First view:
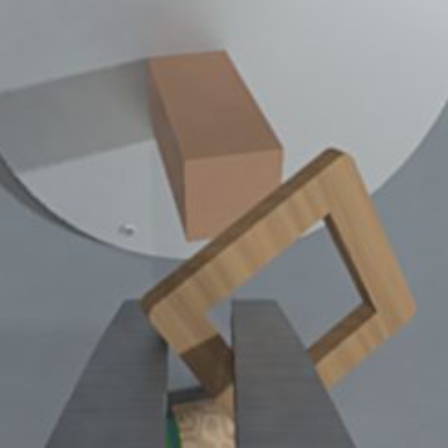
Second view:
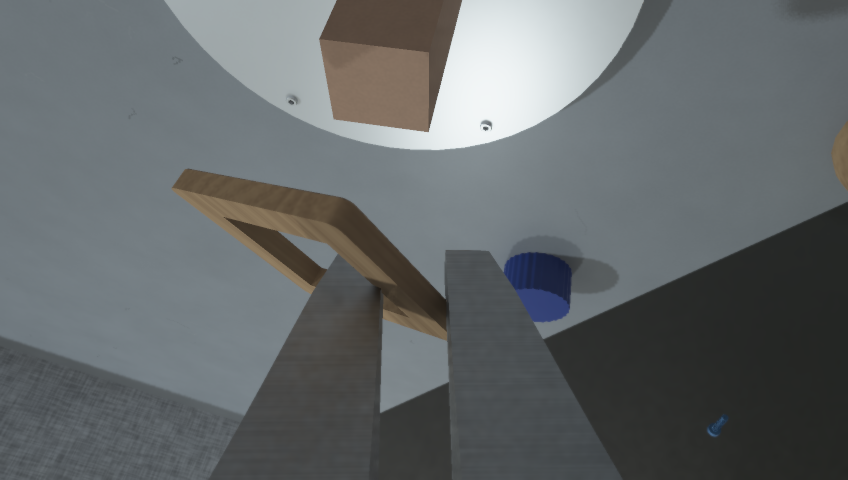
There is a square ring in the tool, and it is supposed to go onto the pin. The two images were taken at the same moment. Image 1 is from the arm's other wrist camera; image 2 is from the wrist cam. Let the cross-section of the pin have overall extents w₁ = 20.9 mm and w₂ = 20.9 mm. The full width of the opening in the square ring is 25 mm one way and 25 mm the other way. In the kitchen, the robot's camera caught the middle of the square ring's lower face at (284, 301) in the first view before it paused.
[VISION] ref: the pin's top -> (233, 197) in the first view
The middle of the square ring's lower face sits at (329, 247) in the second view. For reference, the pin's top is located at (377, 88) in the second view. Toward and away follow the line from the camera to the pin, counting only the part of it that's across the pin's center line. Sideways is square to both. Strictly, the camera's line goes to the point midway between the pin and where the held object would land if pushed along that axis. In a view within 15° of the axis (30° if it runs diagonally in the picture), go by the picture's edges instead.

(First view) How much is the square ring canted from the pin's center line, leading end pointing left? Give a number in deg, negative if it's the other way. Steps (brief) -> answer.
Leading end at (284, 301)
10 mm back along its center line: (319, 330)
If it were straight, that would be at (303, 344)
The difference has a component of 19.8 px right
At about 6.38 px/mm, that's 19.8 / 6.38 = 3.1 mm
Its rear end leans asin(3.1 / 10) = 18° that way, so its leading end points left
=> 18

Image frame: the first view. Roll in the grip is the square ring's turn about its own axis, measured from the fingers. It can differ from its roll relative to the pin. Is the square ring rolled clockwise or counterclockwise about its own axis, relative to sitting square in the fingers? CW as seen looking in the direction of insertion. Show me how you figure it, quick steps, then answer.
Across its leading end, its midline runs from (194, 376) to (371, 229)
Square in the fingers, that would run from (179, 329) to (377, 277)
So it's rolled about 30° counterclockwise
=> counterclockwise

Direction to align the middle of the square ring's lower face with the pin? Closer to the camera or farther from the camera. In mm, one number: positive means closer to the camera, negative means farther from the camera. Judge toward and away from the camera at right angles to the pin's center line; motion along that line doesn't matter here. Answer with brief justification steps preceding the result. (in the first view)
The first view: leading end at (284, 301), pin at (233, 197)
The second view: leading end at (329, 247), pin at (377, 88)
Let g be the gap along the axis, d the offset away from the first view's camera, and s the offset to the right in the first view
s ≈ 1.0 mm
In the first view it looks 19.6 mm out along the axis: 0.6 g + 0.8 d = 19.6
In the second view it looks 27.6 mm out along the axis: 0.7 g - 0.56 d + 0.44 s = 27.6
Solving: g = 36.5 mm, d = -2.9 mm
=> -2.9

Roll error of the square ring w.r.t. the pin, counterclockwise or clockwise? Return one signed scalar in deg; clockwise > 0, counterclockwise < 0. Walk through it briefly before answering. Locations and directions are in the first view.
Across its leading end, its midline runs from (194, 376) to (371, 229)
Matched to the pin, that would run from (179, 338) to (377, 268)
So it's rolled about 25° counterclockwise
=> -25

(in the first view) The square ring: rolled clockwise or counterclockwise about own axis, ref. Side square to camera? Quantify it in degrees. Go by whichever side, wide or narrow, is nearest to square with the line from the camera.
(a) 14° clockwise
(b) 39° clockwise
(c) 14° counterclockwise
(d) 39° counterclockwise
a

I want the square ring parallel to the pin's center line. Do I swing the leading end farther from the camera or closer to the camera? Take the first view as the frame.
closer

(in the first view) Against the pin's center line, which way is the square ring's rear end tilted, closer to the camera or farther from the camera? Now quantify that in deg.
5° closer
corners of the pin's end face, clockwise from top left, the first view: (184, 160), (284, 148), (278, 229), (187, 242)
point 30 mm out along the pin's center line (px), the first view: (273, 289)
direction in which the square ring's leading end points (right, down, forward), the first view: [-0.44, -0.40, 0.80]
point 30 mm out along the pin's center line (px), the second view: (336, 207)
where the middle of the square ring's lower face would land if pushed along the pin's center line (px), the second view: (378, 100)
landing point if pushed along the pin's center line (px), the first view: (233, 185)

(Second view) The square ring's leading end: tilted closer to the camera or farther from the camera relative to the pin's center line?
closer

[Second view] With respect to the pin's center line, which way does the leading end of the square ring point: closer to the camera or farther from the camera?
closer
